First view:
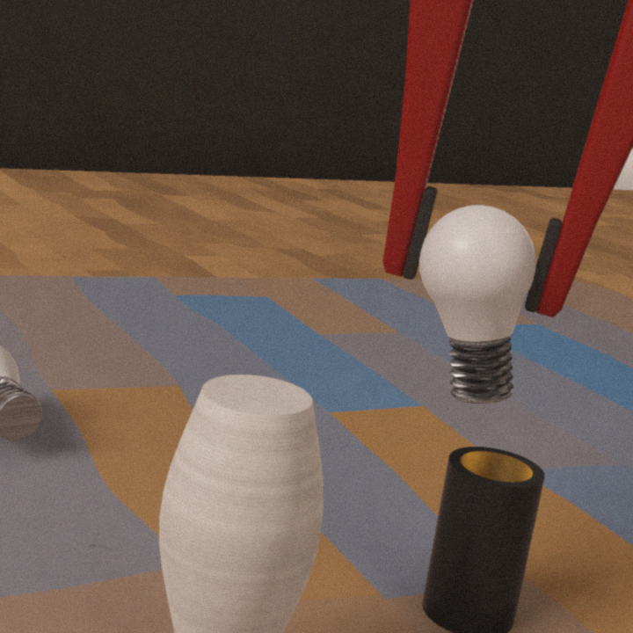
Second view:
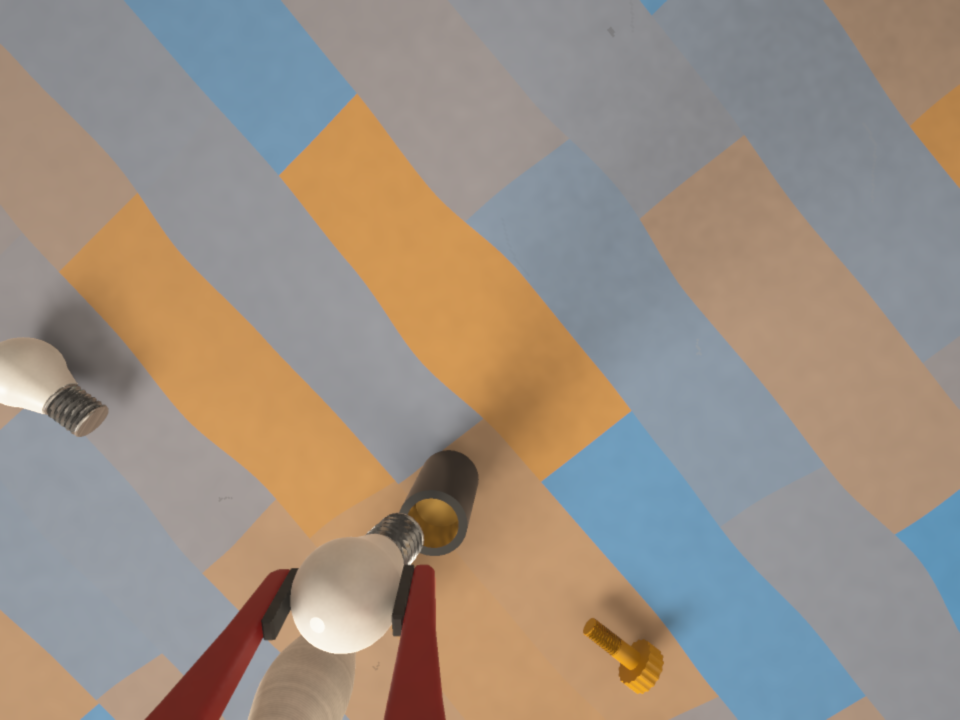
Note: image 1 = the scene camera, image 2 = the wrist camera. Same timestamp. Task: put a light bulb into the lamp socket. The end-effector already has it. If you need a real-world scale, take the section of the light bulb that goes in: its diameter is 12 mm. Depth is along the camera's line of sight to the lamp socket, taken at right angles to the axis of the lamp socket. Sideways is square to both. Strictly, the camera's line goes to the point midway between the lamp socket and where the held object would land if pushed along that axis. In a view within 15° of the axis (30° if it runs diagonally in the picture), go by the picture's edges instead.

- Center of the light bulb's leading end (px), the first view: [482, 394]
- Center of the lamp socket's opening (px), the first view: [496, 466]
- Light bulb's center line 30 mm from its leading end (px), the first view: [476, 237]
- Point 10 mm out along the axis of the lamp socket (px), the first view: [506, 416]
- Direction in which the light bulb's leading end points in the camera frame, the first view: [0.07, 0.97, 0.22]
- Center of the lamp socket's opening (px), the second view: [432, 523]
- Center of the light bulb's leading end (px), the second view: [401, 535]
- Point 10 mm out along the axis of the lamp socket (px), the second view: [425, 542]
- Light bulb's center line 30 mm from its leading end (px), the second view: [334, 606]
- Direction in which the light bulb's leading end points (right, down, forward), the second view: [0.30, -0.17, 0.94]
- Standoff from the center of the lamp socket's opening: 12.4 mm
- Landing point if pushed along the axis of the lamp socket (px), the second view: [412, 512]
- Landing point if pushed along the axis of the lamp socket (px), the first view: [470, 455]

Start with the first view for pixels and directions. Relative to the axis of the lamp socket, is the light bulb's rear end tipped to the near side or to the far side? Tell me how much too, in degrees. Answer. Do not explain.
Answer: 0 deg

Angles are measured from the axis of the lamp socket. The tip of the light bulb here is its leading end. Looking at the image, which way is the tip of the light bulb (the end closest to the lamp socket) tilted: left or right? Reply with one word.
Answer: right

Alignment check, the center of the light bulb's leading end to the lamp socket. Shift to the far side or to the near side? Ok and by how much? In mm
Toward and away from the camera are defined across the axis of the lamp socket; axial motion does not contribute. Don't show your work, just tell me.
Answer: Near side, 2.9 mm

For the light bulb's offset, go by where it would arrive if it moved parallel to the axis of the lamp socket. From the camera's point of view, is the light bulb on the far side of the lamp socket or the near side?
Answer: The far side
